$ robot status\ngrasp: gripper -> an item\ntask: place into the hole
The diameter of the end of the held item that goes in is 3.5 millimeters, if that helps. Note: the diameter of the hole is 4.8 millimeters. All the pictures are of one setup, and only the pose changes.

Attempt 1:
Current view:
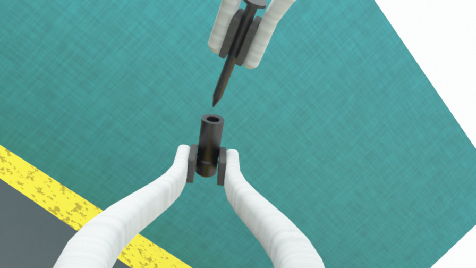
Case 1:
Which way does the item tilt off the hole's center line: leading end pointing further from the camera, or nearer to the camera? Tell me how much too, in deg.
Further, 15°
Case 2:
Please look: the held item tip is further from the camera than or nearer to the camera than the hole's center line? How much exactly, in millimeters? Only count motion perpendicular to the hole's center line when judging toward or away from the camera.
Further, 4.9 mm
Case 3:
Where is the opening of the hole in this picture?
(213, 118)
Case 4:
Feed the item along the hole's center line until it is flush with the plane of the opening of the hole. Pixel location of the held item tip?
(212, 113)

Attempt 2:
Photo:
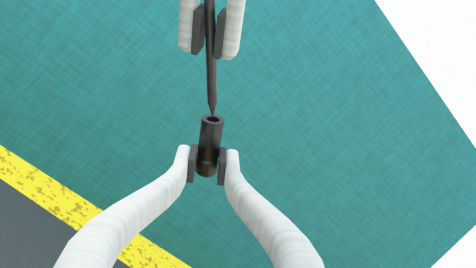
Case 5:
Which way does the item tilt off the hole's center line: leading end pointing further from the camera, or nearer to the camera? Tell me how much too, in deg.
Nearer, 2°
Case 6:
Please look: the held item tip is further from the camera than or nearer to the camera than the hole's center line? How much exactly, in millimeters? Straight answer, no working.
Nearer, 1.3 mm
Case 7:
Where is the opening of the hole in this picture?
(213, 118)
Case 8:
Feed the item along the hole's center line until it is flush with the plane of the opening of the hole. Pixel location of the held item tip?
(212, 120)

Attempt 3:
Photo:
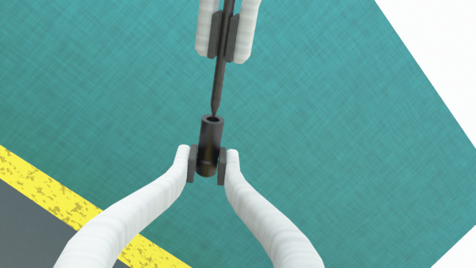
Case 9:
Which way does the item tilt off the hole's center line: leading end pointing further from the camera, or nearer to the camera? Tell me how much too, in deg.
0°
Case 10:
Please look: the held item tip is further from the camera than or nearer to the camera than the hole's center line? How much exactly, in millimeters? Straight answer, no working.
0.0 mm
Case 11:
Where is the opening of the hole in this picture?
(213, 118)
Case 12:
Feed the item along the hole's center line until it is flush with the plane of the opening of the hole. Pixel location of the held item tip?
(213, 118)

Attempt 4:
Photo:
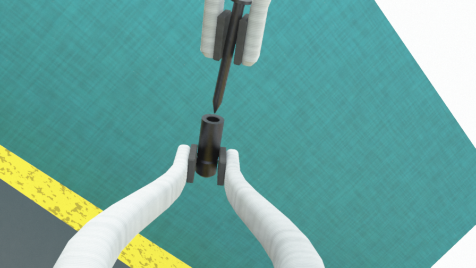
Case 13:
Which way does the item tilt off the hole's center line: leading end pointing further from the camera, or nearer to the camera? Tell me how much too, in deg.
Further, 11°
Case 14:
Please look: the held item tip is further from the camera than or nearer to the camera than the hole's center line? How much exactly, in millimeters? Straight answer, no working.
Further, 2.3 mm
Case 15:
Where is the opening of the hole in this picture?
(213, 118)
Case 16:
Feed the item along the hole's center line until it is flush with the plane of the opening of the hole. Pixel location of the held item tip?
(214, 116)

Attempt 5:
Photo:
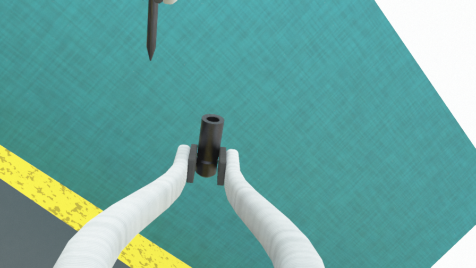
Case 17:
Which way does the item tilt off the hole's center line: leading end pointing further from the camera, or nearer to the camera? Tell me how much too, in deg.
0°
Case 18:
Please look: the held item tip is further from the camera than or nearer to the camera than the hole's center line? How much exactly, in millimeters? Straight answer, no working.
Further, 16.7 mm
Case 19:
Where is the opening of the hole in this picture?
(213, 118)
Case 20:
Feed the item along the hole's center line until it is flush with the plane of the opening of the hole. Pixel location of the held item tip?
(148, 94)

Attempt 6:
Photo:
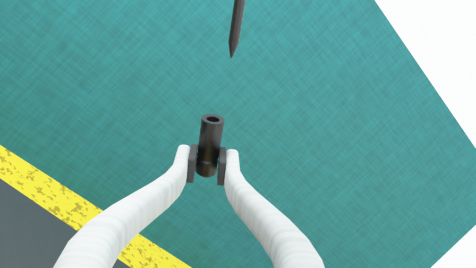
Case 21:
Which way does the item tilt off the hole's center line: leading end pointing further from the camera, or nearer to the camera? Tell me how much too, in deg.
0°
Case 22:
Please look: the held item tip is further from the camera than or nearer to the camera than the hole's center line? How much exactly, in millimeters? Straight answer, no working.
Further, 1.8 mm
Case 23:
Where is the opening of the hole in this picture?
(213, 118)
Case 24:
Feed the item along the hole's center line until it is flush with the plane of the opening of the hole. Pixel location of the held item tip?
(221, 118)

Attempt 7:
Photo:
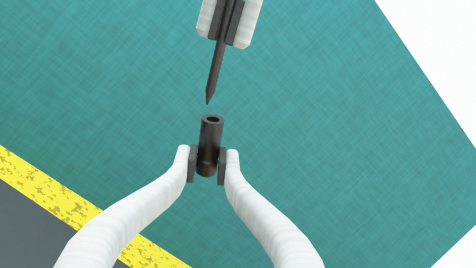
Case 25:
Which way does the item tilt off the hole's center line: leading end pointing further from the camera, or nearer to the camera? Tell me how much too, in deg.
Nearer, 4°
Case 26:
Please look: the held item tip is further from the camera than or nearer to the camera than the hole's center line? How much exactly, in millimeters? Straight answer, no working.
0.0 mm
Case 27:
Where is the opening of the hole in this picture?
(213, 118)
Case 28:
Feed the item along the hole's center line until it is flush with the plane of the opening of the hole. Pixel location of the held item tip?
(205, 117)

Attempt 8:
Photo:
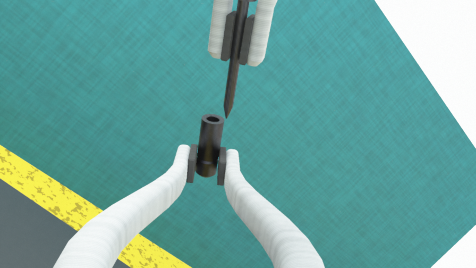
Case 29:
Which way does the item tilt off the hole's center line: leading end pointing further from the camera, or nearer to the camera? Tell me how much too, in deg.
Further, 7°
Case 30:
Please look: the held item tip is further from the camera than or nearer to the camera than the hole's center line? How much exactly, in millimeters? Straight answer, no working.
Nearer, 1.2 mm
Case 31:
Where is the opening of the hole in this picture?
(213, 118)
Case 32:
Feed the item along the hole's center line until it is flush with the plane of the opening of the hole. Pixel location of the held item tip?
(225, 122)
